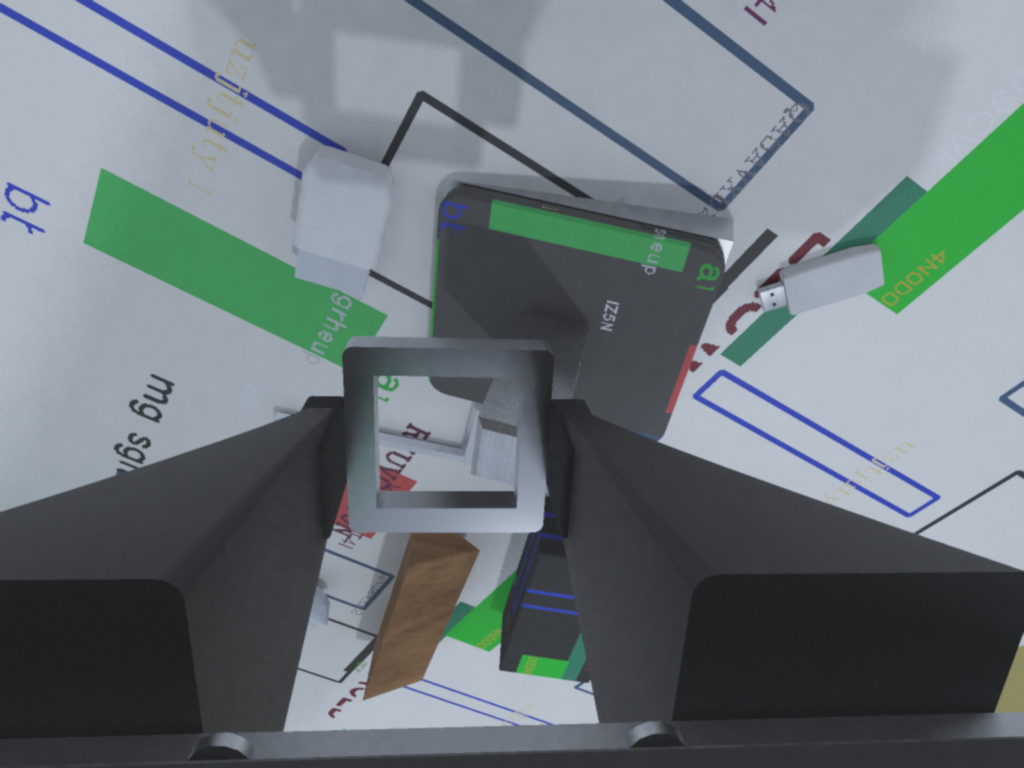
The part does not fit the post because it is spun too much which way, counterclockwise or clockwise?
counterclockwise
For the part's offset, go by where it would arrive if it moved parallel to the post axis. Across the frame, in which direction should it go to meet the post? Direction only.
right
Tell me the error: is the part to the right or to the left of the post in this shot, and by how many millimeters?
To the left, 15 millimeters
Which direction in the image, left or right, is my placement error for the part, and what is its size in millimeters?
Left, 15 mm
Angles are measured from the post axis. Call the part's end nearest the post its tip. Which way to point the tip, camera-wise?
Toward the camera.
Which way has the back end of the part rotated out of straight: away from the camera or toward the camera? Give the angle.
Toward the camera, 22°
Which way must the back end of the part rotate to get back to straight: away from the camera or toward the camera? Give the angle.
Away from the camera, 22°
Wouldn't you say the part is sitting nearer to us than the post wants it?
Yes
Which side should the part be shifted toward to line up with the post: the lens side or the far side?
the far side
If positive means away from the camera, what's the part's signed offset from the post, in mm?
-22 mm
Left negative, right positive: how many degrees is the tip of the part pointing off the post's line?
-11°
